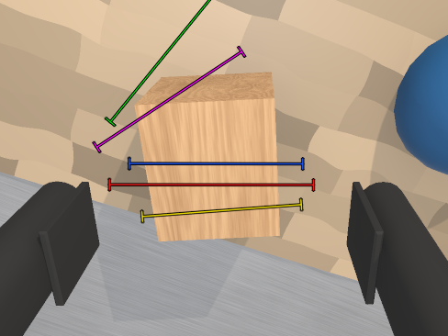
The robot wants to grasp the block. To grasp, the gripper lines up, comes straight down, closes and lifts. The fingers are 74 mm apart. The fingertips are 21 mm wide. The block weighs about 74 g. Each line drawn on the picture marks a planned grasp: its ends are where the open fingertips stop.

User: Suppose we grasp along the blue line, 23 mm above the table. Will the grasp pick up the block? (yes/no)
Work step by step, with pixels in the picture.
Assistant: Open fingertips: [129, 163] and [302, 163]
Way in: clear.
The fingers overlap it by 20 mm from their tips.
Width at the pads: 49 mm
Once gripped, the pads press on it head-on.
Weight: about 74 g
Center of mass: [217, 152], 5 mm horizontally from the middle of where it's gripped
The pads can hold that.
Answer: yes
